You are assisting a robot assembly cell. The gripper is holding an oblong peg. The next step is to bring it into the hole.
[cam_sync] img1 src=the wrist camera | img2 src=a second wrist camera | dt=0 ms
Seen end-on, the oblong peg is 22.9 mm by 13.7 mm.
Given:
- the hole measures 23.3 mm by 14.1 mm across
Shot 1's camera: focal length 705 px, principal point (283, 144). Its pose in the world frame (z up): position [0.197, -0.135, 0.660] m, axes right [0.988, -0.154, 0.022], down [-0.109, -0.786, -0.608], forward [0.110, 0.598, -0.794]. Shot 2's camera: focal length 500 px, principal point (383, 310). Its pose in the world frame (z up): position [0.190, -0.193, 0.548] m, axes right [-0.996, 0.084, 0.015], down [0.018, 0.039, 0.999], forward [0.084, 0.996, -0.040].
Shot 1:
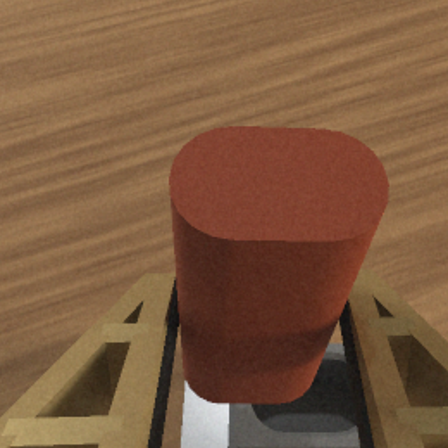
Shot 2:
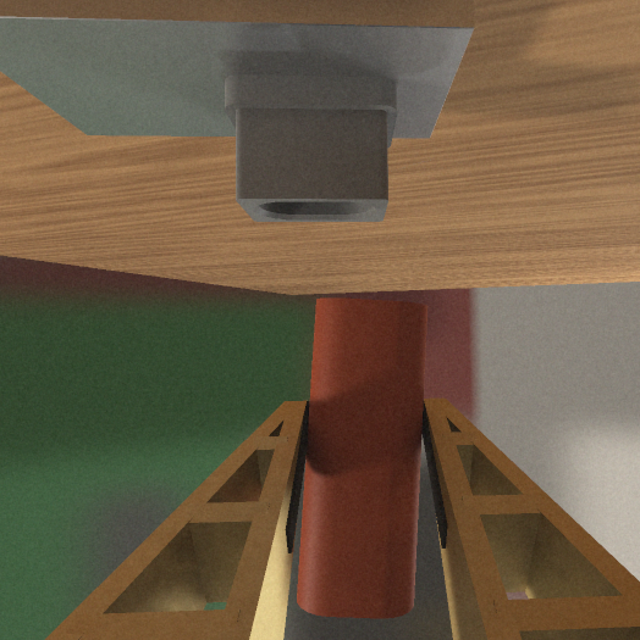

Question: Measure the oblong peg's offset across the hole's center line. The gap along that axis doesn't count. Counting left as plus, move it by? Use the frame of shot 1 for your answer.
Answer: -11.2 mm
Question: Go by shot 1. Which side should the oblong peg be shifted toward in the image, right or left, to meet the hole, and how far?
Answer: Right, 11.2 mm
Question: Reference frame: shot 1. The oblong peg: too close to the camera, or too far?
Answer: Too close
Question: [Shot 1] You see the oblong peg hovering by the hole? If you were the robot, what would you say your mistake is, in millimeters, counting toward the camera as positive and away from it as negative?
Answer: +1.9 mm
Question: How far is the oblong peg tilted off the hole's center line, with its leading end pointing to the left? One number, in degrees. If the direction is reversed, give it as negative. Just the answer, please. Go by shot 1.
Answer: 4.2
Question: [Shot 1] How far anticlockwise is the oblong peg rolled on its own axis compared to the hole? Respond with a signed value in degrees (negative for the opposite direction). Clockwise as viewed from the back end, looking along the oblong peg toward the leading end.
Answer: 1.4
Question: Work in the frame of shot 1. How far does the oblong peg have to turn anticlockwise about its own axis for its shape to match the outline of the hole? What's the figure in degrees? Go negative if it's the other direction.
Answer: -1.4
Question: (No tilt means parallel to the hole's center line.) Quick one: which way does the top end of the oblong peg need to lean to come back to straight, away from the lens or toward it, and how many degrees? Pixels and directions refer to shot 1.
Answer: Away from the lens, 2.1°
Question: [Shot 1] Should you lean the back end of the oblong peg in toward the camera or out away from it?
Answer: away
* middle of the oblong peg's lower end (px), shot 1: (250, 362)
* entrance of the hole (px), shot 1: (310, 392)
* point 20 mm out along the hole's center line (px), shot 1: (316, 354)
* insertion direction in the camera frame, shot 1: [-0.02, 0.61, 0.79]
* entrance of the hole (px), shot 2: (316, 211)
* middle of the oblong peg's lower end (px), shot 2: (372, 303)
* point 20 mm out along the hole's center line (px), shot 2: (317, 307)
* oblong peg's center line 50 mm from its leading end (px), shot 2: (358, 555)
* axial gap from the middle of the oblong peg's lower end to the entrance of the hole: 19.3 mm
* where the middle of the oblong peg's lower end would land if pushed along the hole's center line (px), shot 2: (371, 210)
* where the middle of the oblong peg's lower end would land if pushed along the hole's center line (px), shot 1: (251, 399)
